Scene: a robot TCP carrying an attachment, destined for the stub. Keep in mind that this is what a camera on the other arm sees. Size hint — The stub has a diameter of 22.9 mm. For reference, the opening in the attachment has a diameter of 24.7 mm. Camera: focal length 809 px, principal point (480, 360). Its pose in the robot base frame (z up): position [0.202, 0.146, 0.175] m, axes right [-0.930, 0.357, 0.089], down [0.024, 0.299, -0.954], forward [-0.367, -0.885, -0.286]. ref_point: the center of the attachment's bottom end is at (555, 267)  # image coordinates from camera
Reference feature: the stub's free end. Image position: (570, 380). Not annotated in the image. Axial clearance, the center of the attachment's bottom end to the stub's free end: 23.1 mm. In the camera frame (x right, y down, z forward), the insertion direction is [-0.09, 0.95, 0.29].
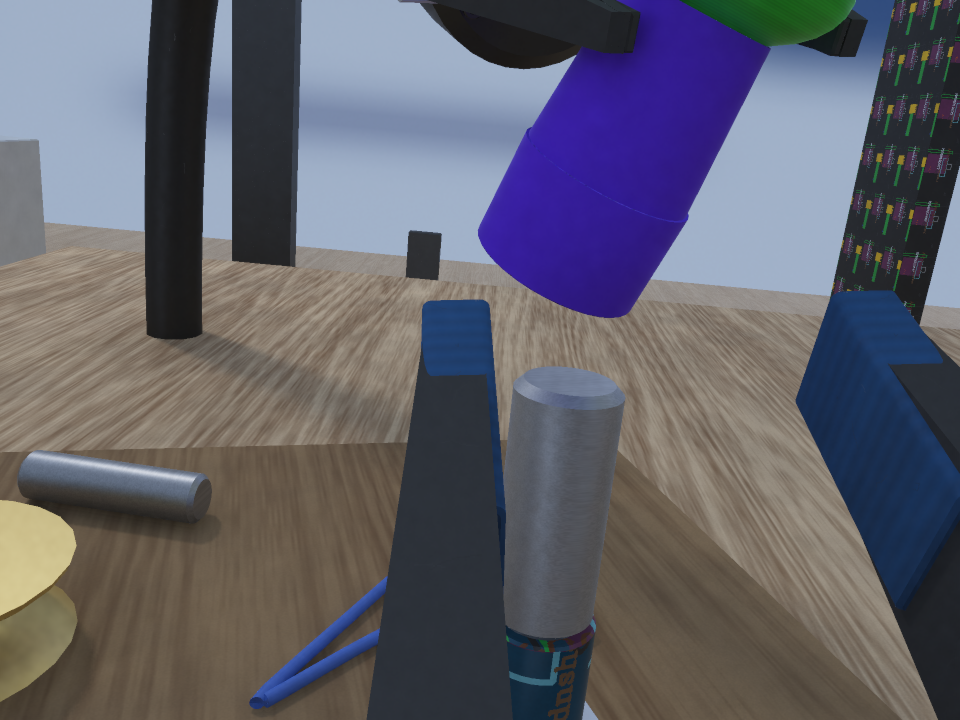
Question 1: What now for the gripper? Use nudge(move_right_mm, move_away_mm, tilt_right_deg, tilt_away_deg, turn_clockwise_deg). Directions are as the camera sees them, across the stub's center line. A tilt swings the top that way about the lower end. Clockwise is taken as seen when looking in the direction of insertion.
nudge(5.7, 2.0, -22, 11, 0)
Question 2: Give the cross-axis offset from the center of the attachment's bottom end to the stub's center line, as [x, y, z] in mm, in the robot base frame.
[-5.9, 0.9, 0.0]
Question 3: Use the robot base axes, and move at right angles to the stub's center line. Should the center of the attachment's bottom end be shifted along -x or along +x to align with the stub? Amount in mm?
-x, 5.9 mm
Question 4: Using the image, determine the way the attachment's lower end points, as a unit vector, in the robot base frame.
[0.24, -0.33, -0.91]
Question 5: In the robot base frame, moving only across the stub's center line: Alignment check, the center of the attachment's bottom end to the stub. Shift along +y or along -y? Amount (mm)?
+y, 0.9 mm
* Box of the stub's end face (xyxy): [524, 366, 616, 396]
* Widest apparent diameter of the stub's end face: 93 px
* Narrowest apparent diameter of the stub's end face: 28 px
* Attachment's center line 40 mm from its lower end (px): (664, 72)
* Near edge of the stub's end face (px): (569, 395)
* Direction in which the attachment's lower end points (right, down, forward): [-0.42, 0.78, 0.47]
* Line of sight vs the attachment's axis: 70 deg
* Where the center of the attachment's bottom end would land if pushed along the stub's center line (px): (541, 380)
